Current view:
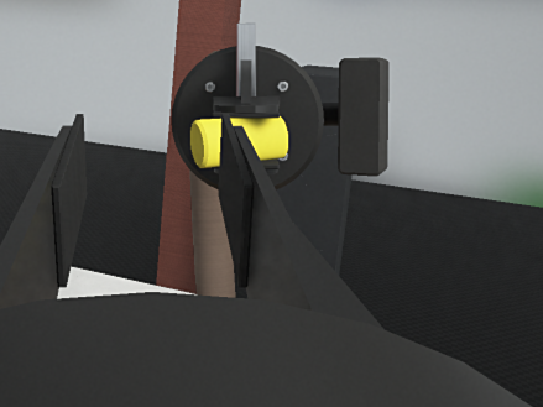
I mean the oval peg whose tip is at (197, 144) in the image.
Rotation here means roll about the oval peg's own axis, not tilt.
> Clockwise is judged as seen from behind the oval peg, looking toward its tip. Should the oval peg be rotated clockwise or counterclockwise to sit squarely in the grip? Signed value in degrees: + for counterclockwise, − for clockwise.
10
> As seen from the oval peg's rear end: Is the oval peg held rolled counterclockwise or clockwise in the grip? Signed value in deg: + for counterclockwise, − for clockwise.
-10
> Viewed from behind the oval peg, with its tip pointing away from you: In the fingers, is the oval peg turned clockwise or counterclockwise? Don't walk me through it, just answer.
Clockwise
